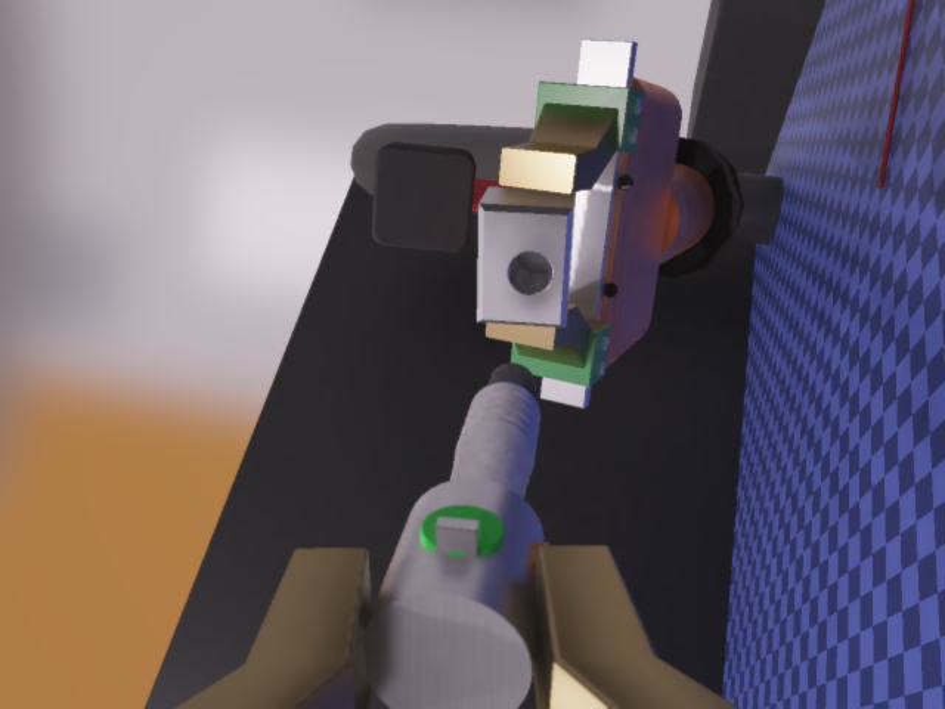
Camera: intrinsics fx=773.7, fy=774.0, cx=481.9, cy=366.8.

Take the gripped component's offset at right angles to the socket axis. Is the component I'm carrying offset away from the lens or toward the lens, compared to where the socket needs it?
It's offset away from the lens.
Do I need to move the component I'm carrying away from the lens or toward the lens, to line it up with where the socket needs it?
I need to move it toward the lens.
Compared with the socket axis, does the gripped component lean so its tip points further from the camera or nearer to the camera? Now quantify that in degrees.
further, 4 degrees
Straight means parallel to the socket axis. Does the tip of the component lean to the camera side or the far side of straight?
It leans to the far side, by 4°.
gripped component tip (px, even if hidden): (512, 383)
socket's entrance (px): (530, 273)
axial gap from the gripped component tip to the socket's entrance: 29 mm
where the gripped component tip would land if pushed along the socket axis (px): (525, 331)
